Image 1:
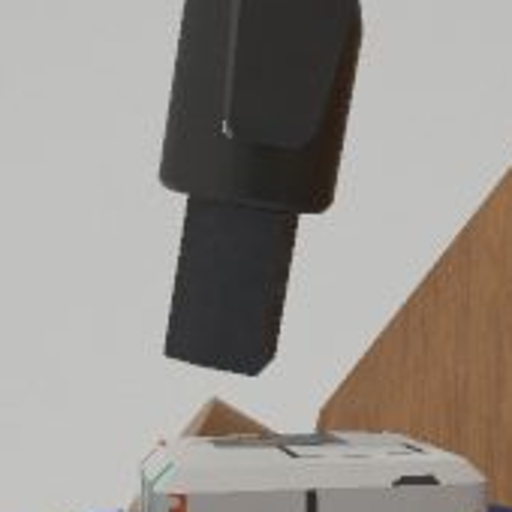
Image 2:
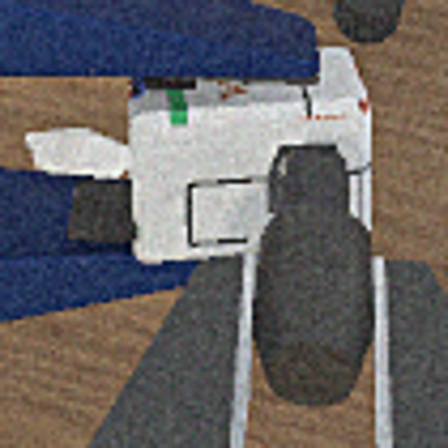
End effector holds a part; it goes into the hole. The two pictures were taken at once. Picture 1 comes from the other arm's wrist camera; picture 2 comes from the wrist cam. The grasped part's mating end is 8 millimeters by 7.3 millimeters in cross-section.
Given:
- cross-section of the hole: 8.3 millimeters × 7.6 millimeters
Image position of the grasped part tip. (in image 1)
(218, 360)
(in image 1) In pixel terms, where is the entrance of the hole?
(275, 441)
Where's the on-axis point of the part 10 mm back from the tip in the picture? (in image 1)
(240, 225)
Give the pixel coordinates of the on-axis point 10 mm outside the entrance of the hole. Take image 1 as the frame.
(272, 305)
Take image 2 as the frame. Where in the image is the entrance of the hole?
(307, 177)
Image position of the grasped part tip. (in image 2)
(316, 173)
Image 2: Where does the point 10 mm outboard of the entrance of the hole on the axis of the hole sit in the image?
(319, 221)
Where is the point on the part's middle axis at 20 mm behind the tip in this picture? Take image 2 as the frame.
(313, 296)
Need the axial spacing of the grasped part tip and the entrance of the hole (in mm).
6.1
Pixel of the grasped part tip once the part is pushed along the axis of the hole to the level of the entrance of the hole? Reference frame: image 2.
(309, 148)
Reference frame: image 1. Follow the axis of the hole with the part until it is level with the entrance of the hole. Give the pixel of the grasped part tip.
(220, 442)
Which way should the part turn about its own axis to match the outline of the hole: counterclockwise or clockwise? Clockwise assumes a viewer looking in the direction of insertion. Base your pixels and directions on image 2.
Counterclockwise
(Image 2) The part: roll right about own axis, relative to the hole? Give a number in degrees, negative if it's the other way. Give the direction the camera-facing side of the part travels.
14.4
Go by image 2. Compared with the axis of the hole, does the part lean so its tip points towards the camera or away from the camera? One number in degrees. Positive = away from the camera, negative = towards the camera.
-7.5
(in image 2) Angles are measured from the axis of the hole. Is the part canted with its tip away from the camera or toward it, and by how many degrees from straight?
Tip toward the camera, 7.5°
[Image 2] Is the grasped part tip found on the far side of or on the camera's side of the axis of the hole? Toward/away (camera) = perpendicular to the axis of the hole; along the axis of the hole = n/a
Camera's side
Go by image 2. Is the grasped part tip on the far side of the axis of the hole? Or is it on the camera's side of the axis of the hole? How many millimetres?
3.9 mm to the camera's side
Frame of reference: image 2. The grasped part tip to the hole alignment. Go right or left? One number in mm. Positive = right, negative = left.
-1.3
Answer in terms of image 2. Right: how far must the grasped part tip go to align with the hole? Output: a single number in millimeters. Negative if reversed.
-1.3
